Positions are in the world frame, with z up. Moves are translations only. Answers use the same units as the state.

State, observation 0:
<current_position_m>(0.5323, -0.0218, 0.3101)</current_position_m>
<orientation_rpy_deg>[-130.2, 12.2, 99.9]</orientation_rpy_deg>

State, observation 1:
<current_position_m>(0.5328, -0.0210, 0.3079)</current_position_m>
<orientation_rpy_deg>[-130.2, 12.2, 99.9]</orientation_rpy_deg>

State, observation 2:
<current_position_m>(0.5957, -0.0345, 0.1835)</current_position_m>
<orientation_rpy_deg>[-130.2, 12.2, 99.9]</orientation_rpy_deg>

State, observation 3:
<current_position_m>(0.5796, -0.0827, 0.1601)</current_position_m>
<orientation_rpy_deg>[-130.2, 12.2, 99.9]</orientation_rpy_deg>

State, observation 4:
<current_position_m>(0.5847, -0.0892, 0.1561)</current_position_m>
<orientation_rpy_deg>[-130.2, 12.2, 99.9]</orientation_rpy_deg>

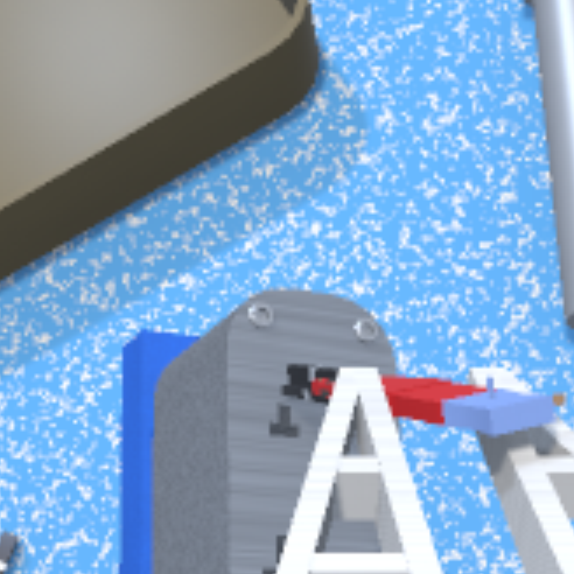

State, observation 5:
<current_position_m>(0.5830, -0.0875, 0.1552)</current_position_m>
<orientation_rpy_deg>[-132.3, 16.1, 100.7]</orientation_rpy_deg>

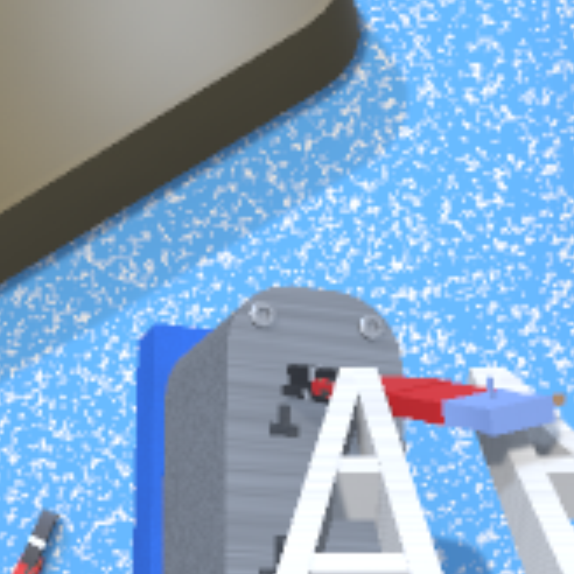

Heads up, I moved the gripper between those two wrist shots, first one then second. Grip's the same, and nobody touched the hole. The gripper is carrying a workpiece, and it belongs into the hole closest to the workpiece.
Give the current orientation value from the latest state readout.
[-132.3, 16.1, 100.7]
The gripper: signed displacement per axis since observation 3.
(0.0034, -0.0048, -0.0049)
